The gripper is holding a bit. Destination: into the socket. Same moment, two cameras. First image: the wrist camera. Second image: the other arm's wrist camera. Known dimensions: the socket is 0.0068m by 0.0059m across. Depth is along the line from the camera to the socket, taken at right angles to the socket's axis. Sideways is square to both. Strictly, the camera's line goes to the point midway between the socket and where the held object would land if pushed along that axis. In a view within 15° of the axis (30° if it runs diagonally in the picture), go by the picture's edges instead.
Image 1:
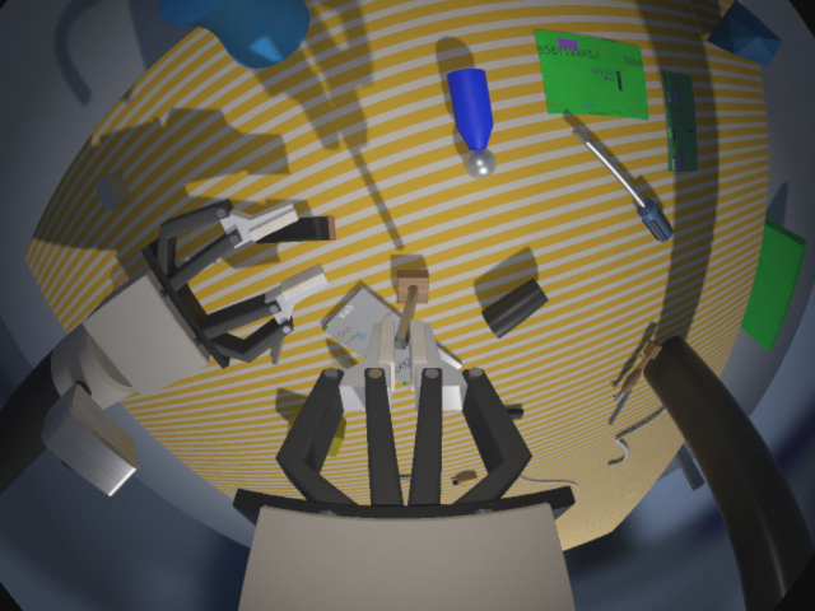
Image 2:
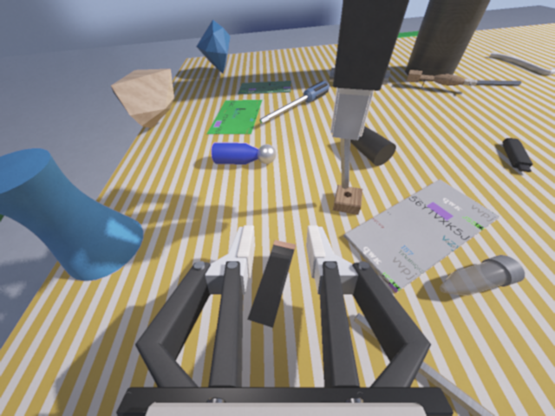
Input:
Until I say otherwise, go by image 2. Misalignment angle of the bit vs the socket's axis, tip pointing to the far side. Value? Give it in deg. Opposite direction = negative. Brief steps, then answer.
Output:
Tip at (345, 186)
30 mm back along its center line: (345, 156)
If it were straight, that would be at (353, 153)
The difference has a component of 4.1 px to the near side
At about 0.96 px/mm, that's 4.1 / 0.96 = 4.3 mm
Its tail end leans asin(4.3 / 30) = 8° that way, so its tip points to the far side
Answer: 8

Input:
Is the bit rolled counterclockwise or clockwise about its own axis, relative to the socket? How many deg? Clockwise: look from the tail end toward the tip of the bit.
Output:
Unclear from this view: probably between 11 degrees clockwise and 21 degrees counterclockwise. I'd look again from closer, or from another side.

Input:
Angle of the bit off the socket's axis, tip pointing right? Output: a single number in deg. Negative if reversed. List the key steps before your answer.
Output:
Tip at (345, 186)
30 mm back along its center line: (345, 156)
If it were straight, that would be at (353, 153)
The difference has a component of 7.1 px left
At about 1.62 px/mm, that's 7.1 / 1.62 = 4.4 mm
Its tail end leans asin(4.4 / 30) = 8° that way, so its tip points right
Answer: 8
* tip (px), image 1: (413, 291)
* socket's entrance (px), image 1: (413, 289)
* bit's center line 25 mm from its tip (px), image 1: (409, 307)
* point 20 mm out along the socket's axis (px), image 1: (414, 306)
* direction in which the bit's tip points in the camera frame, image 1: [0.13, -0.35, 0.93]
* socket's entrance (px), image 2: (347, 194)
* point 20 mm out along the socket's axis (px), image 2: (353, 175)
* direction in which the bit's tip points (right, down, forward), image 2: [0.25, 0.55, 0.79]
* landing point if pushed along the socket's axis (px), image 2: (343, 193)
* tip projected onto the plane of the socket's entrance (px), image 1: (413, 285)

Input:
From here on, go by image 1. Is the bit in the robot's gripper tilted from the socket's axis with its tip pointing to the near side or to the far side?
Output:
far side
